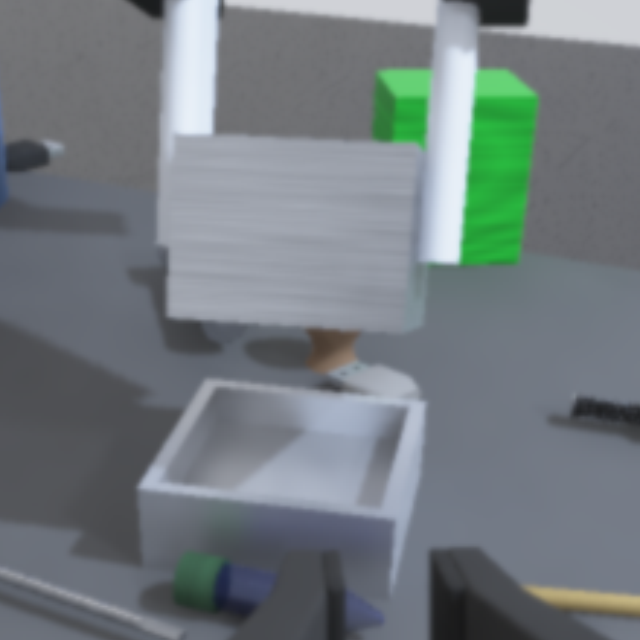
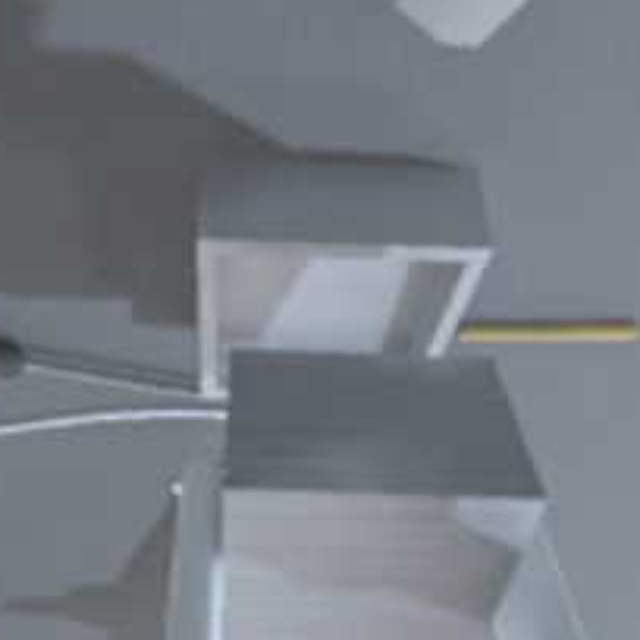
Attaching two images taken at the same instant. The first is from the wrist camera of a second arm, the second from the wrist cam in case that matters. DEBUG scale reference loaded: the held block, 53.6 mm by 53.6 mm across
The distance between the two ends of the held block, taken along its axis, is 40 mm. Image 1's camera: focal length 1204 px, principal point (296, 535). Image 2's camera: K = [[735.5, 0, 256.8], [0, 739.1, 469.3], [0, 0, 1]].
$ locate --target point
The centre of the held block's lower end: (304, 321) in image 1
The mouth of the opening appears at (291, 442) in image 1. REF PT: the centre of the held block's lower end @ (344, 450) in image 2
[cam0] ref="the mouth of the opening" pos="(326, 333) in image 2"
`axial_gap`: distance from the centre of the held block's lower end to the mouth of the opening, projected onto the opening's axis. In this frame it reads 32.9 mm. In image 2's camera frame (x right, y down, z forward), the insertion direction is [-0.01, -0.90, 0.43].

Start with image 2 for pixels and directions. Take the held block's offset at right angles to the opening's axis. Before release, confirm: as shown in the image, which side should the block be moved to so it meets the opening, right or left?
Left

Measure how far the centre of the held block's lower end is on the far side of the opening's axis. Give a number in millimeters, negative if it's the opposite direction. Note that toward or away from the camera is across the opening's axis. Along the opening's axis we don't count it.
-0.7

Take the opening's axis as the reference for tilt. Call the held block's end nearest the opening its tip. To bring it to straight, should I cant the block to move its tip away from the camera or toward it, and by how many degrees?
Tip toward the camera, 20°

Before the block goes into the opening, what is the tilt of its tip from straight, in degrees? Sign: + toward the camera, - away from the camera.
-20°

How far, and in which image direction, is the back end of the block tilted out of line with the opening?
2° to the right

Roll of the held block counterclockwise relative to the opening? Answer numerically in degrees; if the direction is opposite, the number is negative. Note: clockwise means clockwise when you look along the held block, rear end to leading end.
0
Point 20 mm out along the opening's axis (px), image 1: (292, 371)
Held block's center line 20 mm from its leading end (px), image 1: (309, 237)
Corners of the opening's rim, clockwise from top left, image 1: (216, 386), (409, 406), (380, 508), (158, 482)
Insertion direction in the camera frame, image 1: [-0.02, 0.84, 0.54]
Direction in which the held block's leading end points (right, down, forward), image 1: [-0.06, 0.97, 0.21]
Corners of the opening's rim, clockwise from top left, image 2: (216, 253), (468, 261), (408, 394), (215, 389)
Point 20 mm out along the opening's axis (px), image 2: (330, 403)
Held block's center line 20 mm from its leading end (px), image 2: (352, 516)
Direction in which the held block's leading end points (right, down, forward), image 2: [0.00, -0.69, 0.72]
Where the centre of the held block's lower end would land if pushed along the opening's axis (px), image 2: (336, 331)
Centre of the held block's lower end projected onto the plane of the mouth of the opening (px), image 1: (301, 441)
